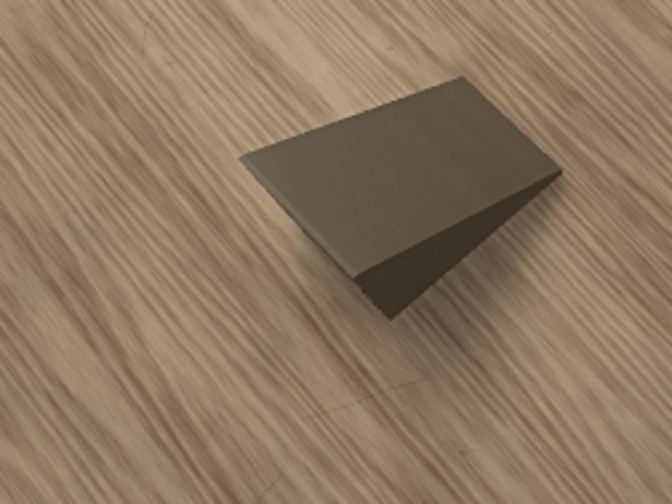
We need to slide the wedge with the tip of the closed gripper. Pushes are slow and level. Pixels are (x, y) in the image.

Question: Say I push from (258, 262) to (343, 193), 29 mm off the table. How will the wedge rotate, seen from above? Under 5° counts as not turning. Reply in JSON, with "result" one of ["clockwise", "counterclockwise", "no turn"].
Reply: {"result": "no turn"}

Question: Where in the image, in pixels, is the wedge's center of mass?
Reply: (394, 197)

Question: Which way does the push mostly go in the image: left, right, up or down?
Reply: right
